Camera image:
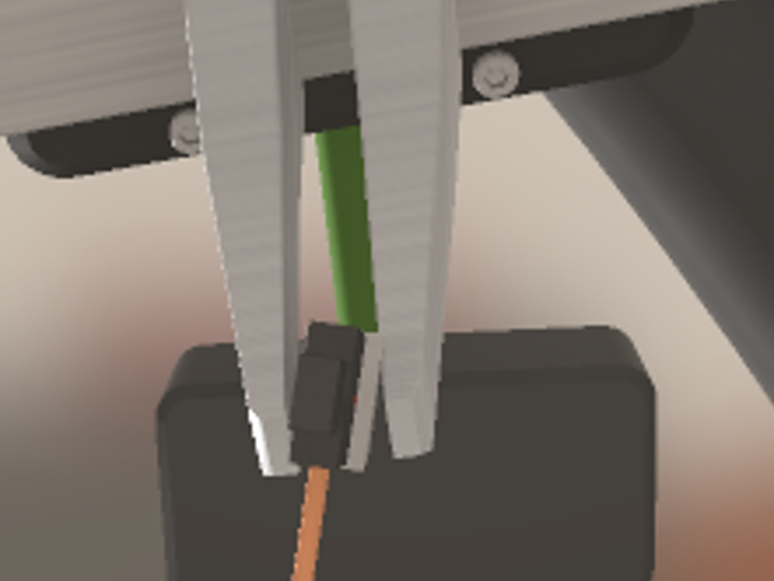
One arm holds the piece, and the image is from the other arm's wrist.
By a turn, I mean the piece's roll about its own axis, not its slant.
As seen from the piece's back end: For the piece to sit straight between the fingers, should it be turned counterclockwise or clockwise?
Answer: Clockwise
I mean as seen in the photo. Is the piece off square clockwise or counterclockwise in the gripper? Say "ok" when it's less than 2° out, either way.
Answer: Clockwise
